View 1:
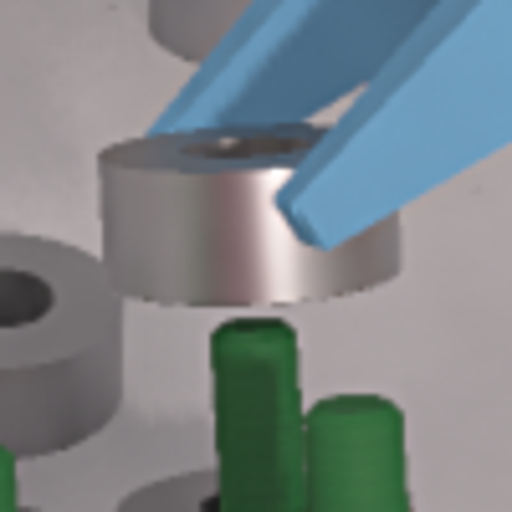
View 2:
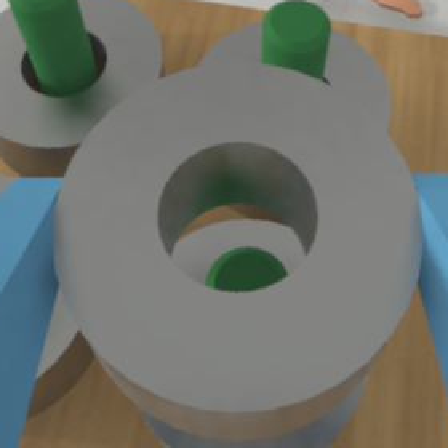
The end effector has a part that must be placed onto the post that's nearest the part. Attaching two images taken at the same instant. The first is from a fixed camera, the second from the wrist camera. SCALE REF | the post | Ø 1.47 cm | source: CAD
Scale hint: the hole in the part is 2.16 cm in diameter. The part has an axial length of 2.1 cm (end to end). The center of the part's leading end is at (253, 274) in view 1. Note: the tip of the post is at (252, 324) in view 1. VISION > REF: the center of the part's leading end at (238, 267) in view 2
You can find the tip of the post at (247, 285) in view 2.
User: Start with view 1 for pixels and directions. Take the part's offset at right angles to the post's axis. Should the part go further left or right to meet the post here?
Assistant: left

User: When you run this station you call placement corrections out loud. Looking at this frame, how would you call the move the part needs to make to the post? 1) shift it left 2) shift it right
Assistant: 1

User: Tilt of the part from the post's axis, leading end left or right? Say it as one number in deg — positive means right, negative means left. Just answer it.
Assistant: 0

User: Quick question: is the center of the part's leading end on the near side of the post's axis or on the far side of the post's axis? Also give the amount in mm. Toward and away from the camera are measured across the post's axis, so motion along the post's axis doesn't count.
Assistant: 1 mm to the near side
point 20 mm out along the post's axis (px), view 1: (244, 203)
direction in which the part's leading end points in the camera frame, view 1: [0.06, 1.00, -0.01]
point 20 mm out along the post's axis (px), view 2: (249, 238)
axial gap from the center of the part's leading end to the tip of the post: 9 mm
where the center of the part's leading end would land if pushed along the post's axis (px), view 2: (238, 285)
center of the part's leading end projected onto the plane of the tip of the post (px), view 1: (256, 325)
